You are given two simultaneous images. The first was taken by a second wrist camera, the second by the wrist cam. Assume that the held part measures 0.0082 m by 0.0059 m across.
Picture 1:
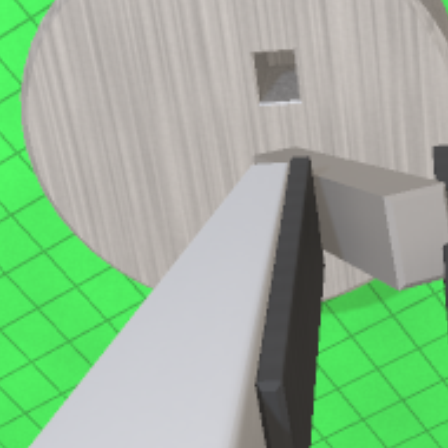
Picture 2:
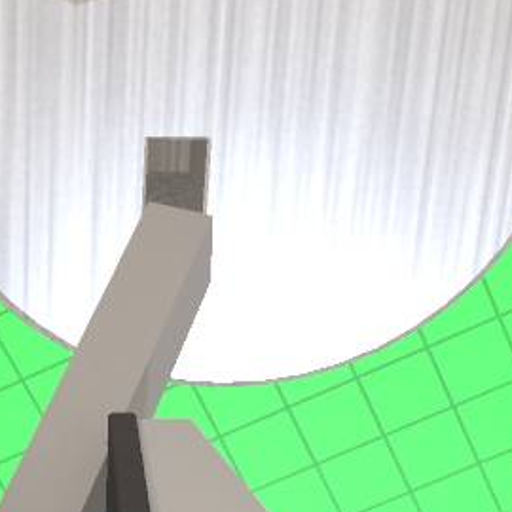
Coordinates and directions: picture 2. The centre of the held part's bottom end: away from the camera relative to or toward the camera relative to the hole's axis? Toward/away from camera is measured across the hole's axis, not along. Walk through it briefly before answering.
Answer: Picture 2: tip at (182, 237), hole at (176, 178)
Picture 1: tip at (278, 181), hole at (276, 77)
Let g be the gap along the axis, d the offset away from picture 2's camera, and s the offset to the right in picture 2
s ≈ -1.0 mm
In picture 2 it looks 5.3 mm out along the axis: 0.36 g + 0.93 d + 0.01 s = 5.3
In picture 1 it looks 13.4 mm out along the axis: 0.44 g - 0.73 d + 0.52 s = 13.4
Solving: g = 25.0 mm, d = -4.0 mm
So: Toward

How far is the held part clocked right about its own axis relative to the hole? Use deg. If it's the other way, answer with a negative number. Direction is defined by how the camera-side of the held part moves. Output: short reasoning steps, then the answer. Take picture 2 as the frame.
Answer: Across its tip, its midline runs from (156, 232) to (208, 243)
Matched to the hole, that would run from (156, 231) to (208, 243)
So it's rolled about 1° left
So: -1

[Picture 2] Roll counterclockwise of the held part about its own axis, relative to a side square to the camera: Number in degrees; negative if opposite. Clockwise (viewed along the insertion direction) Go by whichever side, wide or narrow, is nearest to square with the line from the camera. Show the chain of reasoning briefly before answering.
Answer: Across its tip, its midline runs from (156, 232) to (208, 243)
Square to the camera, that would run from (157, 226) to (206, 249)
So it's rolled about 17° counterclockwise
So: 17

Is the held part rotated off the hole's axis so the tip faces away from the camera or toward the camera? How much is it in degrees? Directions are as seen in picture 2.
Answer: Toward, 16°

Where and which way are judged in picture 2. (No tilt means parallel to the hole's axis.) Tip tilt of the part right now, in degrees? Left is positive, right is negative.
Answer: -28°

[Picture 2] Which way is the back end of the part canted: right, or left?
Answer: It's canted left.

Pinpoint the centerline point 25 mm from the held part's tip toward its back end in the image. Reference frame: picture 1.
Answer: (335, 202)

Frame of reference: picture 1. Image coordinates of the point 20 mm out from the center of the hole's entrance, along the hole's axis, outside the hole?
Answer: (262, 141)

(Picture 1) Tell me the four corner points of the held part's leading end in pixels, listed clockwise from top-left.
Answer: (256, 158), (291, 151), (299, 203), (265, 211)

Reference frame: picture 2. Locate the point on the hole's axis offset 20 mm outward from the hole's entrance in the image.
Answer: (197, 251)

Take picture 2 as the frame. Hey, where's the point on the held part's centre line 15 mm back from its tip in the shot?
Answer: (126, 359)

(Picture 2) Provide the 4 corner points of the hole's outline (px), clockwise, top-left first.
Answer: (148, 139), (207, 140), (202, 216), (144, 215)

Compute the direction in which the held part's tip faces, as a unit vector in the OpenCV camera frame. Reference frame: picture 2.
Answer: [0.38, -0.67, 0.64]

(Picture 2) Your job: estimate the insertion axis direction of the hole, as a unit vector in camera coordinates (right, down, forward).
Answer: [0.00, -0.38, 0.92]

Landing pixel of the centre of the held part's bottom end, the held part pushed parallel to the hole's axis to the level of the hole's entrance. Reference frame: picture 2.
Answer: (157, 147)

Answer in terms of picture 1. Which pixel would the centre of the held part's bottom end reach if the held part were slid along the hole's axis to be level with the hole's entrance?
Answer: (292, 96)
